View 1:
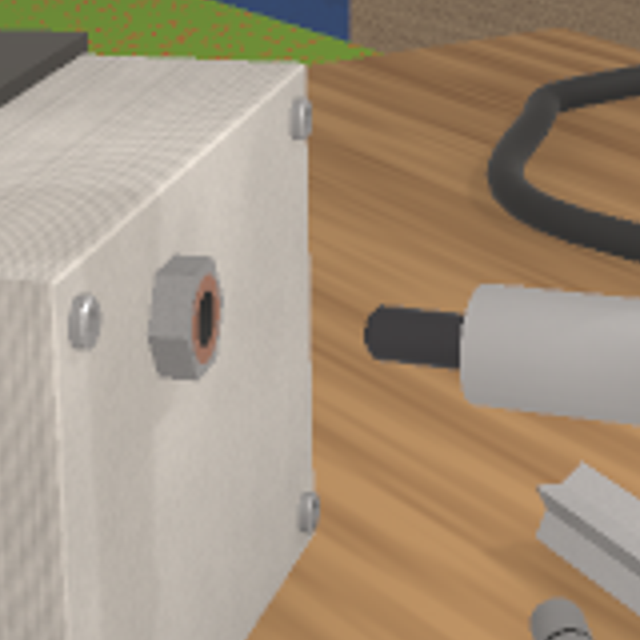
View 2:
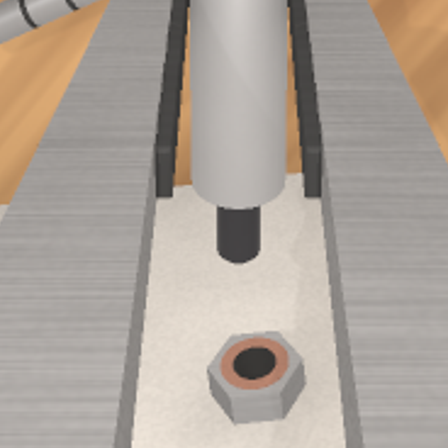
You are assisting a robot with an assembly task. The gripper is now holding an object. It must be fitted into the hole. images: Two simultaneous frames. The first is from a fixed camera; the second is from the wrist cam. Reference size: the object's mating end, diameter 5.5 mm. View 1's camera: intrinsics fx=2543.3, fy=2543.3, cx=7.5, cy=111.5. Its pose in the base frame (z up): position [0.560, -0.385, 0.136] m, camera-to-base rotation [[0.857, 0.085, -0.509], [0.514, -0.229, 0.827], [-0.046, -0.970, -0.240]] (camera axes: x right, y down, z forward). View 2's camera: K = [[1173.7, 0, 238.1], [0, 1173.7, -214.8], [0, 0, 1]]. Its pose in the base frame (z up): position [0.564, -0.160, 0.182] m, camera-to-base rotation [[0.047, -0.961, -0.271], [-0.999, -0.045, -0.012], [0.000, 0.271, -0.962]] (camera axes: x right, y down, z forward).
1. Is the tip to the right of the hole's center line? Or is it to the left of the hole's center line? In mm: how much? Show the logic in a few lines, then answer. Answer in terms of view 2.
Tip at [238, 254], hole at [254, 363]
Gap along the axis ≈ 16.9 mm
Pushed straight in, it lands at [254, 363]
Its miss has a component of 0.4 px to the left
Scale that way ≈ 7.59 px/mm
Offset = 0.4 / 7.59 = 0.1 mm
Final answer: 0.1 mm left
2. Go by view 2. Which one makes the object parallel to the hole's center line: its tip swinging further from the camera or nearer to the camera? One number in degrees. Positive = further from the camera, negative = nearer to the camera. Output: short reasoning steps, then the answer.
If it were straight, the object would be seen about 53° from end-on
It's seen about 52° from end-on
Its rear end leans 53 - 52 = 1° nearer to the camera, so its tip points further from the camera
Final answer: -1
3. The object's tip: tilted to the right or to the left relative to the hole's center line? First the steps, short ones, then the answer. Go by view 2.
Tip at [238, 254]
30 mm back along its center line: [238, 43]
If it were straight, that would be at [208, 44]
The difference has a component of 30.0 px to the right
At about 8.27 px/mm, that's 30.0 / 8.27 = 3.6 mm
Its rear end leans asin(3.6 / 30) = 7° that way, so its tip points to the left
Final answer: Left
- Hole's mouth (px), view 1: [205, 318]
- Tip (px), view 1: [371, 331]
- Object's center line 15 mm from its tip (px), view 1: [519, 348]
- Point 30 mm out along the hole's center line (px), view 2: [226, 165]
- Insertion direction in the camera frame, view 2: [0.12, 0.96, 0.27]
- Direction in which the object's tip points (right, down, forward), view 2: [0.00, 0.96, 0.28]
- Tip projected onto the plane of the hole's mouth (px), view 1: [206, 318]
